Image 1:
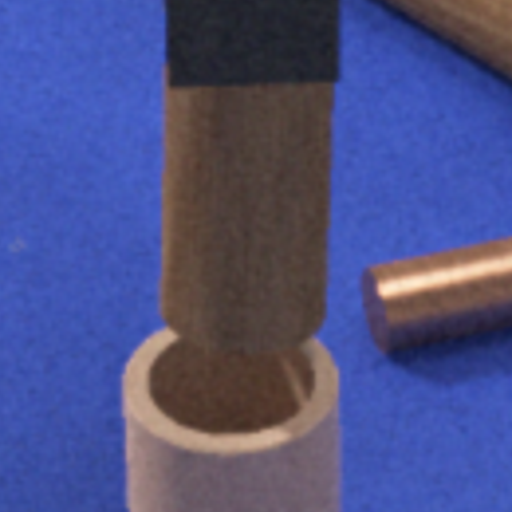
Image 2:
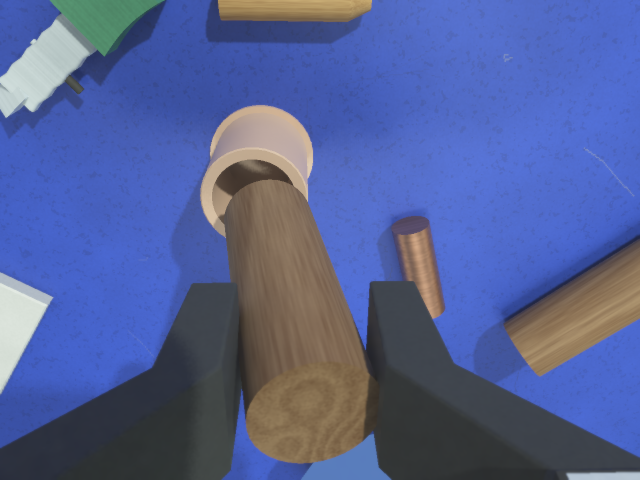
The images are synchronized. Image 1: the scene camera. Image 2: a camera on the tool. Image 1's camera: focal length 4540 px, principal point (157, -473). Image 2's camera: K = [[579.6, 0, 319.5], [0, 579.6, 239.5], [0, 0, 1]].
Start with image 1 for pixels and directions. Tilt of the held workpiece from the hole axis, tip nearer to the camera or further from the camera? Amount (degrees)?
Nearer, 9°
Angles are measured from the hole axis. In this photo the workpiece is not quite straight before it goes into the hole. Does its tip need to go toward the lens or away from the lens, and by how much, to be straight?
Away from the lens, 9°
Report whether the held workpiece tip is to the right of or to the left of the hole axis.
Right
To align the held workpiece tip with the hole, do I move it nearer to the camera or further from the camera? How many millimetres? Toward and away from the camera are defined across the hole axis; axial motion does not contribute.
Nearer, 4 mm
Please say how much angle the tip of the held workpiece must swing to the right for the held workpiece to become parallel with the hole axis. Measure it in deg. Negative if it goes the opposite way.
3
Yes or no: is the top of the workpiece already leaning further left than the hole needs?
no
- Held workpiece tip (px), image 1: (243, 310)
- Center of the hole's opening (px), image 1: (231, 379)
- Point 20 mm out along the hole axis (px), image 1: (227, 263)
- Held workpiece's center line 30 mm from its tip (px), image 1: (248, 112)
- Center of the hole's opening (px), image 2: (254, 199)
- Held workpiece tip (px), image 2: (268, 219)
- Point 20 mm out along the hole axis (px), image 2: (248, 232)
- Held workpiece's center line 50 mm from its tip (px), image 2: (298, 344)
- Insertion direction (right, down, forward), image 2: [-0.03, -0.46, 0.89]
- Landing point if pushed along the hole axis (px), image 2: (269, 206)
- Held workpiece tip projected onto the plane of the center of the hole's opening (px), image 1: (244, 359)
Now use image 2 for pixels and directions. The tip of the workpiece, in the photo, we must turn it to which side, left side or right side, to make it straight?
right
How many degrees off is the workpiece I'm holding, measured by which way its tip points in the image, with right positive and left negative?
-10°
